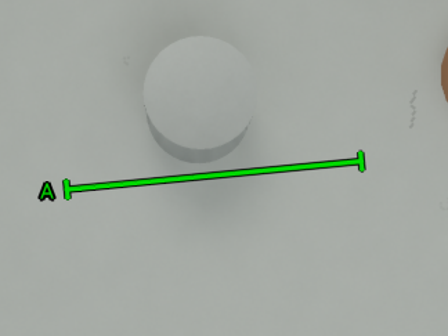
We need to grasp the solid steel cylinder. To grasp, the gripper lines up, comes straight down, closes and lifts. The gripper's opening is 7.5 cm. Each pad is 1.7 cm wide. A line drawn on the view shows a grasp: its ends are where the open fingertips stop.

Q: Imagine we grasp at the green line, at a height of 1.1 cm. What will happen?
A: A finger catches its edge, and pushes it aside.
